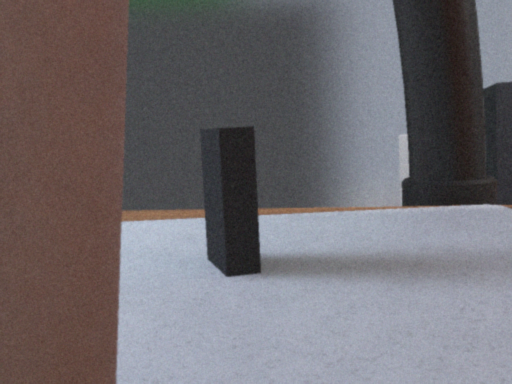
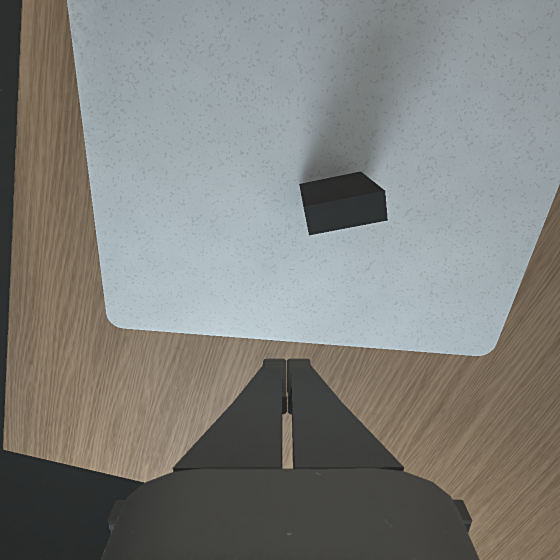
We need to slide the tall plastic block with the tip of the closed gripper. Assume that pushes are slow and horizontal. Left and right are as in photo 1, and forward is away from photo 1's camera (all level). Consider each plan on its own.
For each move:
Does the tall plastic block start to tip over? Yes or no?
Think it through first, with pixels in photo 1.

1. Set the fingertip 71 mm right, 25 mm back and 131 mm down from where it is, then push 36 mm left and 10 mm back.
Center of mass: [229, 197]
Path: [288, 158] to [226, 162]
The push is 60 mm up, and the edge of the base is 10 mm past the center of mass.
Tipping takes table friction over about 0.2, and most tables have more.
Answer: Yes

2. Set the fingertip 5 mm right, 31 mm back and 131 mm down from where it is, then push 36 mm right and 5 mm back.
Center of mass: [229, 197]
Path: [173, 164] to [236, 161]
The push is 60 mm up, and the edge of the base is 11 mm past the center of mass.
Tipping takes table friction over about 0.2, and most tables have more.
Answer: Yes
